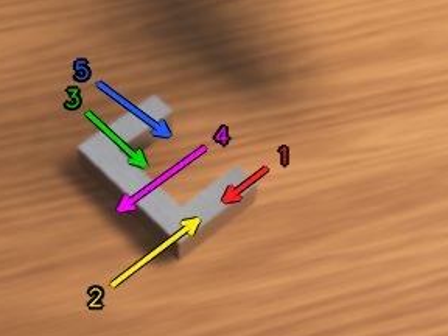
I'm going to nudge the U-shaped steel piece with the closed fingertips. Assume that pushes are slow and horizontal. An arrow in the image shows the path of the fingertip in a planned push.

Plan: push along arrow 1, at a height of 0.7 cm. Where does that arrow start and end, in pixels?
From (265, 169) to (225, 200)

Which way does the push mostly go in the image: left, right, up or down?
left

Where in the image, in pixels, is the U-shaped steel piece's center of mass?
(157, 180)

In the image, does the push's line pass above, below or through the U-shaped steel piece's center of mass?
Below it

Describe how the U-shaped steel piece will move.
It slides, and turns clockwise by about 15° (seen from above).
